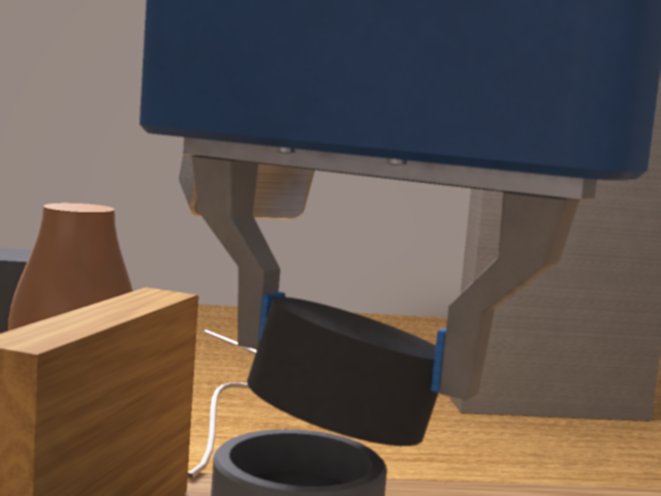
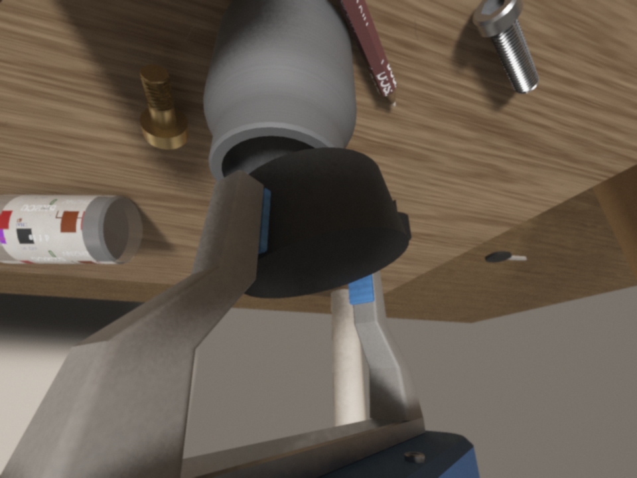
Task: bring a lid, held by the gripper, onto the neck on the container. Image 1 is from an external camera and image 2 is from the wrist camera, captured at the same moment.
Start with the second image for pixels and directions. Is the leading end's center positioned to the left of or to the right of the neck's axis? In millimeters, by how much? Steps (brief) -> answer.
Leading end at (306, 202), neck at (278, 176)
Gap along the axis ≈ 12.9 mm
Pushed straight on, it lands at (306, 172)
Its miss has a component of 28.2 px to the right
Scale that way ≈ 2.73 px/mm
Offset = 28.2 / 2.73 = 10.3 mm
=> right, 10.3 mm
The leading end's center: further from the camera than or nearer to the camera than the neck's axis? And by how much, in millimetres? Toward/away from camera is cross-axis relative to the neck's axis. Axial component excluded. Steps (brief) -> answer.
The second image: leading end at (306, 202), neck at (278, 176)
The first image: leading end at (334, 409), neck at (300, 457)
Let g be the gap along the axis, d the offset away from the second image's camera, and s the offset to the right in the second image
s ≈ 10.3 mm
In the second image it looks 7.8 mm out along the axis: 0.8 g + 0.6 d - 0.03 s = 7.8
In the first image it looks 14.4 mm out along the axis: 0.93 g - 0.34 d + 0.11 s = 14.4
Solving: g = 12.9 mm, d = -3.7 mm
=> nearer, 3.7 mm
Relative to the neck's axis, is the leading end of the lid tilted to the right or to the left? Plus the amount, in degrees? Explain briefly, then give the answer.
Leading end at (306, 202)
20 mm back along its center line: (320, 255)
If it were straight, that would be at (305, 256)
The difference has a component of 15.4 px to the right
At about 3.14 px/mm, that's 15.4 / 3.14 = 4.9 mm
Its tail end leans asin(4.9 / 20) = 14° that way, so its leading end points to the left
=> left, 14°
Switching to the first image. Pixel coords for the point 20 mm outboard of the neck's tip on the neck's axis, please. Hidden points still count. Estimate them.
(306, 389)
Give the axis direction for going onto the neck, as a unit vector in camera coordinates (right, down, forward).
[-0.08, 0.99, 0.14]
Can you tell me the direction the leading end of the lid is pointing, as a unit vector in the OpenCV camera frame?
[-0.31, 0.95, 0.06]
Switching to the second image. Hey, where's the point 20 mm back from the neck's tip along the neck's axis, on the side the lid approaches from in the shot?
(275, 224)
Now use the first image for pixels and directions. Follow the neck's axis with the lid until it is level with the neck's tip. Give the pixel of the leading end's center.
(331, 451)
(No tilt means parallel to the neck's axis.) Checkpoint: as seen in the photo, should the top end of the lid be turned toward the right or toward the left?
left
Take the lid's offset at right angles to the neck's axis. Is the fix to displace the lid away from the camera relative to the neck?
No
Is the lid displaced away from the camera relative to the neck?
Yes
